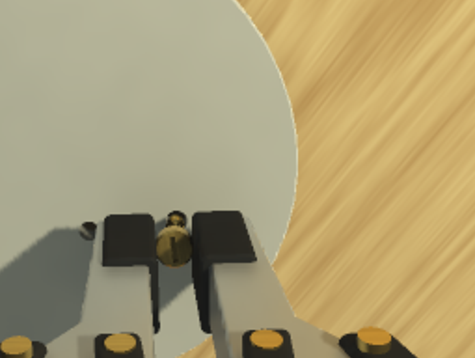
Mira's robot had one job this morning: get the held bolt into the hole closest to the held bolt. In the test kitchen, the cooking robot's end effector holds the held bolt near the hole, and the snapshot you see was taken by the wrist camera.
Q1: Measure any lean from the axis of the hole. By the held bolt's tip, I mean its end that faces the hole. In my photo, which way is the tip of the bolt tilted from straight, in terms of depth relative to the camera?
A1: Away from the camera
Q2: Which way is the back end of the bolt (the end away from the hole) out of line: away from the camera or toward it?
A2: Toward it
